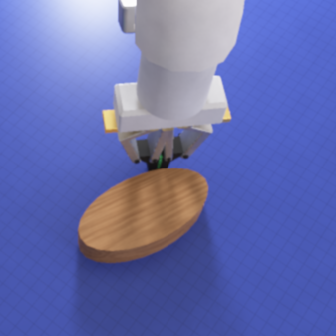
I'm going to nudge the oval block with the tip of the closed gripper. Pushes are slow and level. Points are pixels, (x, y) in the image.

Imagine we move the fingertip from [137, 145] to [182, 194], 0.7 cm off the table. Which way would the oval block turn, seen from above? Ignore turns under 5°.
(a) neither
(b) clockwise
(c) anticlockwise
b
